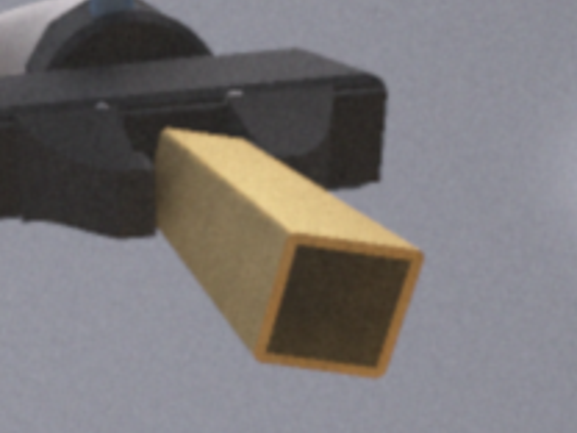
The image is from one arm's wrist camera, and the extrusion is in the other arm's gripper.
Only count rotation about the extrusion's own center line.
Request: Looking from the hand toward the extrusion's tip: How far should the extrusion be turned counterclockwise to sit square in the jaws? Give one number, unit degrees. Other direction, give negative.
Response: -13
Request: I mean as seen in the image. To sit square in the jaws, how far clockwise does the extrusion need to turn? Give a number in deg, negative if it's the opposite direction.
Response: -13
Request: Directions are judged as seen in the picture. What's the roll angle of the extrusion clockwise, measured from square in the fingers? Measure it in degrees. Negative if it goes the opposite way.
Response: 13
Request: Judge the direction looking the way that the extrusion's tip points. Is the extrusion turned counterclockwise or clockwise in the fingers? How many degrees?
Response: counterclockwise, 13°
